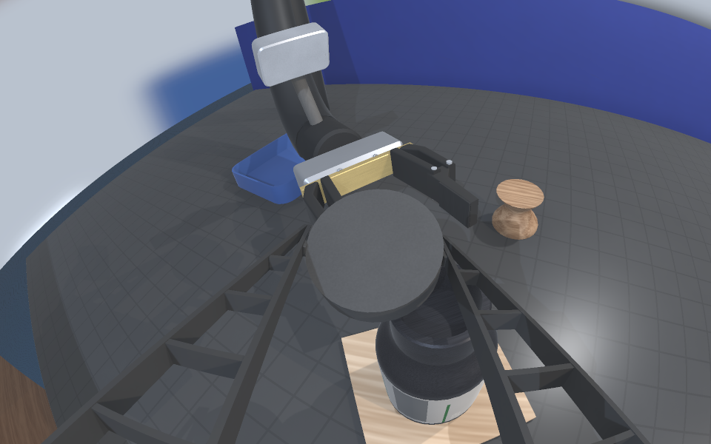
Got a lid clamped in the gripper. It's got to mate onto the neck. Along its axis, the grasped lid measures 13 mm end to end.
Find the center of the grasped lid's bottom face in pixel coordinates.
[377, 260]

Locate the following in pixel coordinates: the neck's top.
[439, 299]

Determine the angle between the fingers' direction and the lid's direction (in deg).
55 degrees

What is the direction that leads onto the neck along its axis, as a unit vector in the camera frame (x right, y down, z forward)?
[0.17, 0.75, 0.63]

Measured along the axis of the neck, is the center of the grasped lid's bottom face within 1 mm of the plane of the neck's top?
No

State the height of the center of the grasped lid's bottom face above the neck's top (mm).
16.5 mm

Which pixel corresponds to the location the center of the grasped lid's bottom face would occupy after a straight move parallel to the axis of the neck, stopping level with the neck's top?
[381, 286]

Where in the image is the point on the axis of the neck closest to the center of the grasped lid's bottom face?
[441, 273]

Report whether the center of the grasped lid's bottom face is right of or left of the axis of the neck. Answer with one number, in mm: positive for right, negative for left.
-23.5

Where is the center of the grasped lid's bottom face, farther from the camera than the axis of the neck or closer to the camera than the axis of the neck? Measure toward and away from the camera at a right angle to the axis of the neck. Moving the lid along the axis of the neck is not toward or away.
Farther

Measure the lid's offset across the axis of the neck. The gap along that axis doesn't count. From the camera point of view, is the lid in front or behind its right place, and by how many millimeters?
Behind, 9.2 mm

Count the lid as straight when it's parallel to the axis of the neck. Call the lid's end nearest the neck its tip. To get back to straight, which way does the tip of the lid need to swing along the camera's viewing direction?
Toward the camera

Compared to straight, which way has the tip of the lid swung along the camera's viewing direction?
Away from the camera
